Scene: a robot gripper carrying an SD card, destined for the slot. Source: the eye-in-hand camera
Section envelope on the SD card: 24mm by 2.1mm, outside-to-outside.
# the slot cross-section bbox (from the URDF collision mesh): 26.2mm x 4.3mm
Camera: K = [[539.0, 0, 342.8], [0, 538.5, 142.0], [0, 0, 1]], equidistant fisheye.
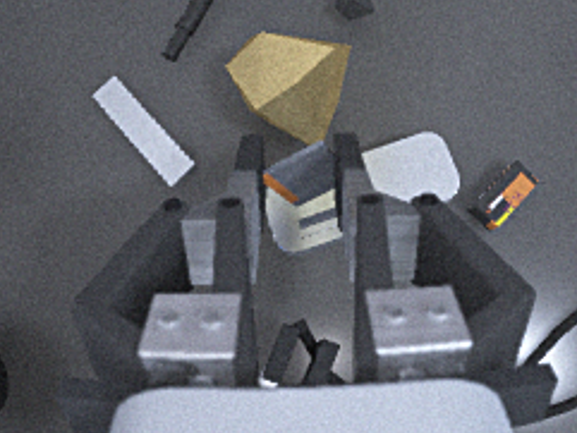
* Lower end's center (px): (324, 191)
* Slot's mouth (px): (328, 214)
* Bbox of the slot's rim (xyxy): [297, 199, 359, 229]
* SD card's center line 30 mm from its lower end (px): (291, 161)
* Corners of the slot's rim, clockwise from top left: (297, 219), (356, 199), (359, 209), (300, 229)
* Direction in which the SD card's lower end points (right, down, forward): [0.31, 0.40, 0.86]
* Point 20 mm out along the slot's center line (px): (327, 205)
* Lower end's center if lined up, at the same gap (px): (327, 200)
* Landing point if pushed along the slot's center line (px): (326, 206)
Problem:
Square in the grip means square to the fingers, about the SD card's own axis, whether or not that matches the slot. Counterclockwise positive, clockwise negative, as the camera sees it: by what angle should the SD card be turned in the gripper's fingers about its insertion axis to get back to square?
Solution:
-19°
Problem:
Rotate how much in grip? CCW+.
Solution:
-19°
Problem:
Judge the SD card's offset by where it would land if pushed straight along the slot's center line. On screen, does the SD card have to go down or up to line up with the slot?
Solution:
Down
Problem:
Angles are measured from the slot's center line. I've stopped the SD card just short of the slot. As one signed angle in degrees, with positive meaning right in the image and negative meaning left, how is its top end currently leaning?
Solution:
-19°
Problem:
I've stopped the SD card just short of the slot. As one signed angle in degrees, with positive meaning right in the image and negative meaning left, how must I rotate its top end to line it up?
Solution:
19°
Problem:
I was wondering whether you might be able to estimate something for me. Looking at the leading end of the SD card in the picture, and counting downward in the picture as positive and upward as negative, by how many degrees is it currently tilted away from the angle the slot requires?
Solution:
+6°
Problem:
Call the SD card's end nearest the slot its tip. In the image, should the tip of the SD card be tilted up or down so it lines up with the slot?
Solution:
up
